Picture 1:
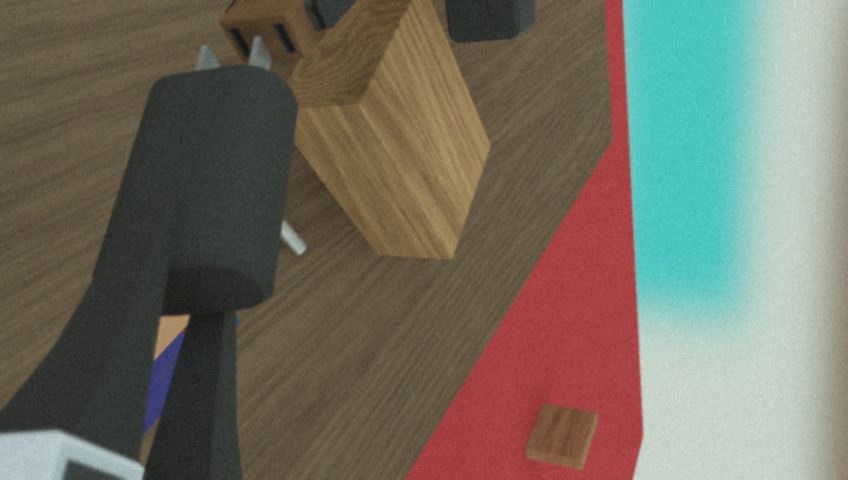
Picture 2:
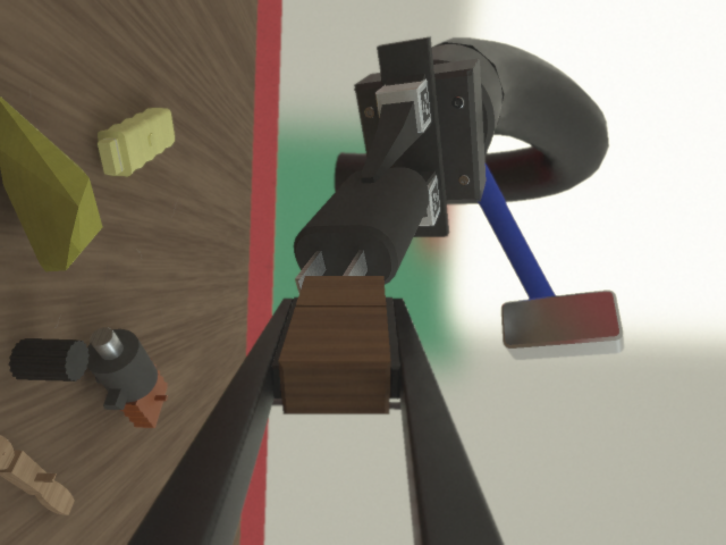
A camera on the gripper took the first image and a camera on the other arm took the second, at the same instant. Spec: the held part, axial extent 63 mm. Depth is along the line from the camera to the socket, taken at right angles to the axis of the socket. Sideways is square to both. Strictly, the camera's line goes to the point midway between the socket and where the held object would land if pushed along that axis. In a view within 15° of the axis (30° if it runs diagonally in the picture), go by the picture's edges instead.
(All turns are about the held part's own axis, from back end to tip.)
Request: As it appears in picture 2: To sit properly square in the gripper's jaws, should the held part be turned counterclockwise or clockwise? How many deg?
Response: 0°
